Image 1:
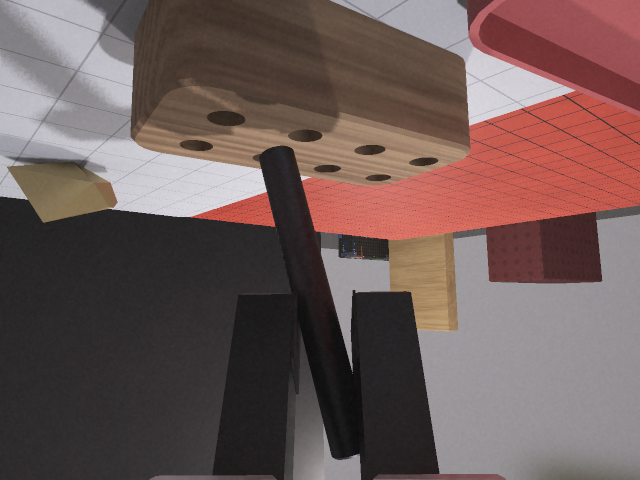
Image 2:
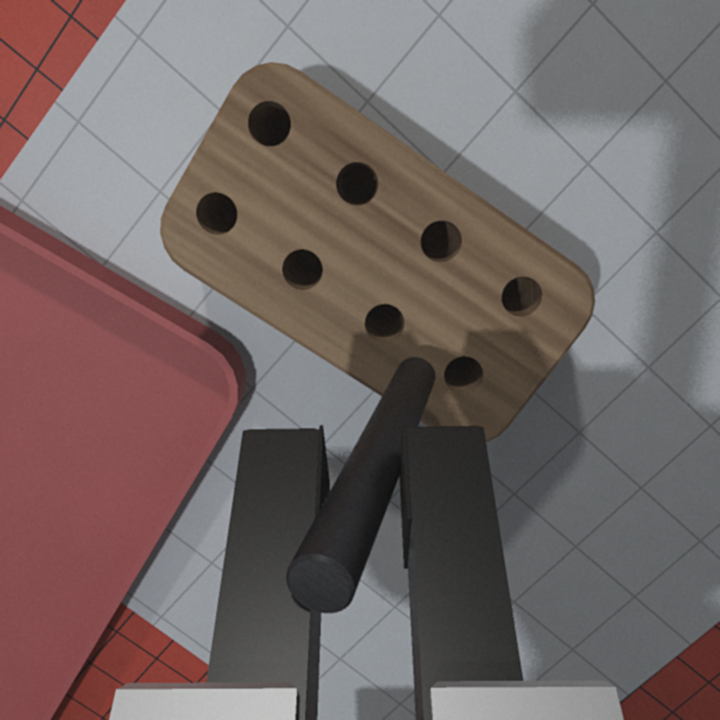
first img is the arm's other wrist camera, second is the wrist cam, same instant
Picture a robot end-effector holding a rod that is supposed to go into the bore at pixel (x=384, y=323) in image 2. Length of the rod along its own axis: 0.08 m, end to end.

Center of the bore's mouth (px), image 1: [305, 136]
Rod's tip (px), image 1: [275, 153]
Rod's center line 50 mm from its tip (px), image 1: [320, 329]
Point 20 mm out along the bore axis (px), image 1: [305, 199]
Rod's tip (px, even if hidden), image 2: [416, 374]
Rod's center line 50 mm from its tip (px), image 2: [369, 475]
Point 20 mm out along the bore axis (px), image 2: [386, 342]
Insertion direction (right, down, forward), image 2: [0.02, -0.26, 0.96]
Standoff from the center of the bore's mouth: 9.1 mm
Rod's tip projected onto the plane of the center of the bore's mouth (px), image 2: [413, 364]
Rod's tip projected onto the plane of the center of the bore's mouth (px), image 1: [275, 122]
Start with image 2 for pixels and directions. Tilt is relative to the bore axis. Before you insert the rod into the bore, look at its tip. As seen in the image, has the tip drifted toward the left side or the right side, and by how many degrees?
The right side, 14 degrees
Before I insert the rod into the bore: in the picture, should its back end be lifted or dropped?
Lifted
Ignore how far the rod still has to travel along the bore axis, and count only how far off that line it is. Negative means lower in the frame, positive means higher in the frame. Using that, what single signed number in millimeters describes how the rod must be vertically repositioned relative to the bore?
+11.3 mm
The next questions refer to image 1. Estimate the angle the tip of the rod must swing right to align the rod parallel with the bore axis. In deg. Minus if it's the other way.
13
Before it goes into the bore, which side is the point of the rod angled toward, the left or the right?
It's angled toward the left.
